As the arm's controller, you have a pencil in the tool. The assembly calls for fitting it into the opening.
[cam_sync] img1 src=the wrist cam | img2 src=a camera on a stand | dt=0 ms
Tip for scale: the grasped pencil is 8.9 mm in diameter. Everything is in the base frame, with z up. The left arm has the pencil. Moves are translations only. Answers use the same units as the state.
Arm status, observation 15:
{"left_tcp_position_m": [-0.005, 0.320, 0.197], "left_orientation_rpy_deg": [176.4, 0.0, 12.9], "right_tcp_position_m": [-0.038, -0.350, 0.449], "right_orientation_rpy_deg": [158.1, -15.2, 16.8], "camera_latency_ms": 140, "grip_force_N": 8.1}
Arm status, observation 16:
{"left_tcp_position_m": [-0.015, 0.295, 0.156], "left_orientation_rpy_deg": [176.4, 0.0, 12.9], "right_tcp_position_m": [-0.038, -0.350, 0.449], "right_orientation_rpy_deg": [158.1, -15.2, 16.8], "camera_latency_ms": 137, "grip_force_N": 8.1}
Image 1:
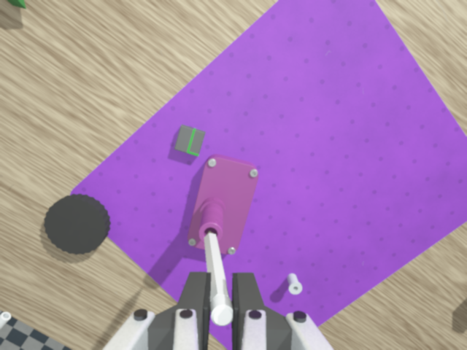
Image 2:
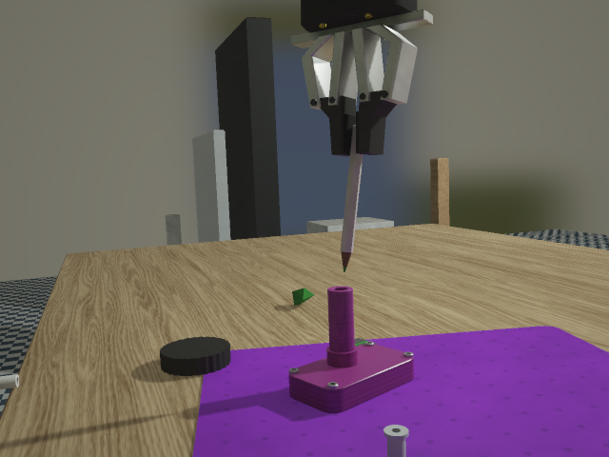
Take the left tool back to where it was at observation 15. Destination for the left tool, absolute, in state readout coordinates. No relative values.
[-0.005, 0.320, 0.197]
